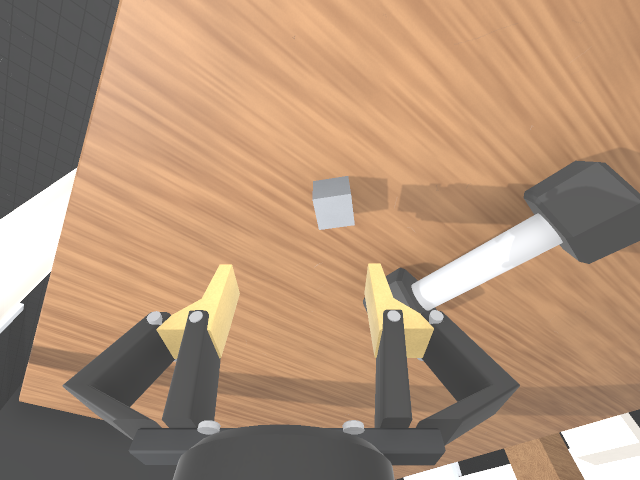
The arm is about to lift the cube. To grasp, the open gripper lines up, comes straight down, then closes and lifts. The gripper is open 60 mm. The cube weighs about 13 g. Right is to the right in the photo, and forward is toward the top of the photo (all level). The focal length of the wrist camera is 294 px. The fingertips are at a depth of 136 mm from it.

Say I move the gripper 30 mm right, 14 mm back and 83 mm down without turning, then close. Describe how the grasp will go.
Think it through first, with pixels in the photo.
Open fingertips: [307, 207] and [392, 207]
Their height above the table: 7 mm
Way in: clear.
The fingers overlap it by 18 mm from their tips.
Width at the pads: 24 mm
Once gripped, the pads press on it head-on.
Weight: about 13 g
Center of mass: [333, 202], 7 mm horizontally from the middle of where it's gripped
The pads can hold that.
Answer: It's held firmly, and lifts cleanly.
